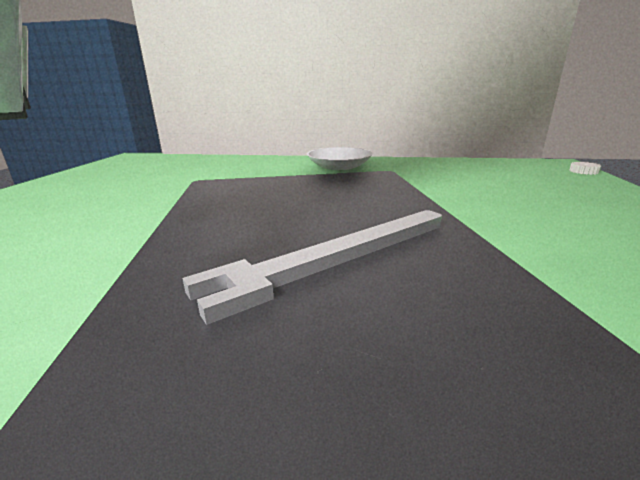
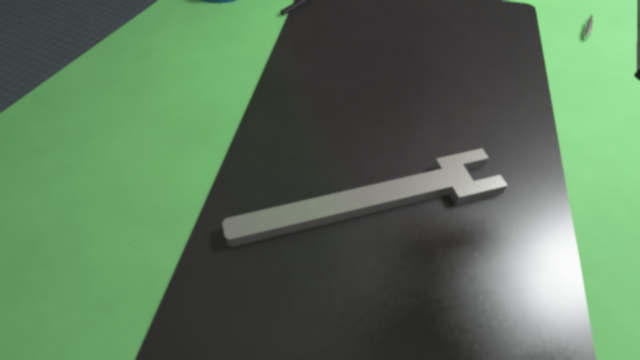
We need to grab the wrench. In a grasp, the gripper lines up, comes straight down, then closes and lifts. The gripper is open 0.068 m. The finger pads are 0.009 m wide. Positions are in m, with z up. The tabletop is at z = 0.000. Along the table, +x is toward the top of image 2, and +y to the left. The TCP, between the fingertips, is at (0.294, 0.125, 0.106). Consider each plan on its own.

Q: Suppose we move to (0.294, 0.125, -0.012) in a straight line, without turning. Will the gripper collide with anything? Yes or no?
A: Yes

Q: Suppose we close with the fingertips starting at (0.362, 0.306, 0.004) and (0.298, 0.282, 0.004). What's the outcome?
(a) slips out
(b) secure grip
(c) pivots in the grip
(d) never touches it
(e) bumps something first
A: b

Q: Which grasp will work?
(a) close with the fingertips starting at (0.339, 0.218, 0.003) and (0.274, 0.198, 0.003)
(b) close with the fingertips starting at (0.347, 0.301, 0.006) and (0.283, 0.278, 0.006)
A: (b)
